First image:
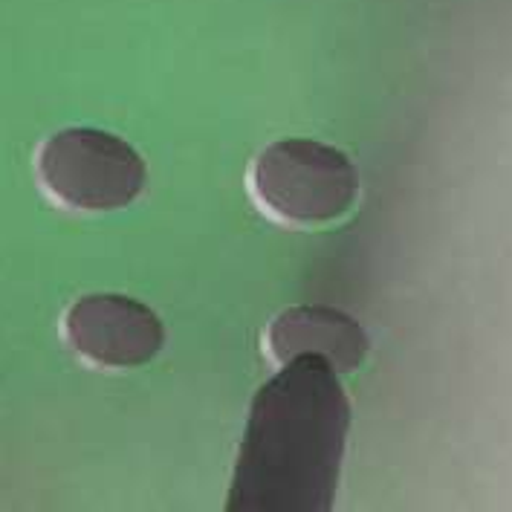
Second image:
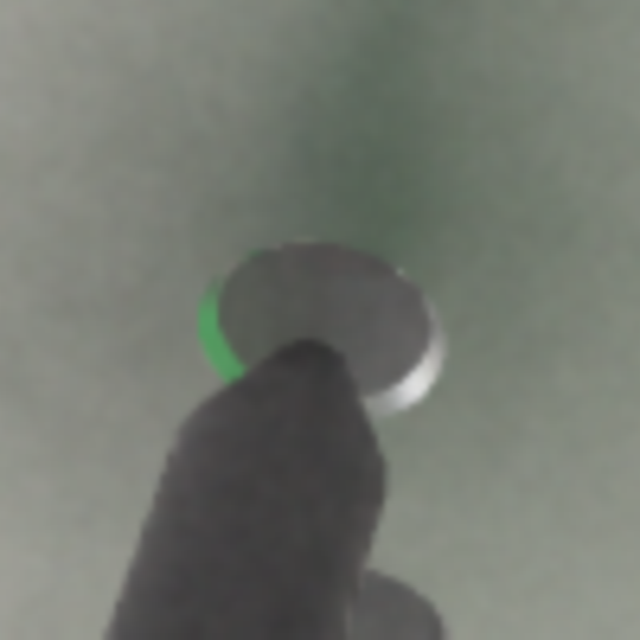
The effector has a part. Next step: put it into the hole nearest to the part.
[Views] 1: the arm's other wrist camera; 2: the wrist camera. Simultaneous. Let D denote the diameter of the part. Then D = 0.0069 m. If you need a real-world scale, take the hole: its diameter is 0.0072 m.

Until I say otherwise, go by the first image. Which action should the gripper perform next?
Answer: Swing the part's rear end 2.3° left, pivoting on its tip. Then slide it straight in.
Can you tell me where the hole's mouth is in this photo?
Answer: [316, 347]
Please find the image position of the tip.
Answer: [311, 365]
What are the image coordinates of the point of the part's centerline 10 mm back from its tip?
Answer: [285, 479]
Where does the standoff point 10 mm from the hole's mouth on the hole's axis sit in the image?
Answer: [285, 455]
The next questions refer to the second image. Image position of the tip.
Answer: [310, 370]
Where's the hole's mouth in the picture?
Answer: [321, 334]
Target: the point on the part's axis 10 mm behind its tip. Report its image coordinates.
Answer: [233, 613]
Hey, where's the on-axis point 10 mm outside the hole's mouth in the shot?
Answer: [257, 576]
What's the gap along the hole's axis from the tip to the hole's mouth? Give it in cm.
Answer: 0.17 cm
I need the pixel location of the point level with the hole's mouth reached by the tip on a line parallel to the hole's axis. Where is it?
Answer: [321, 331]
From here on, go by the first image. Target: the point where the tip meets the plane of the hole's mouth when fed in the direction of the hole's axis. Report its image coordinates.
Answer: [316, 348]
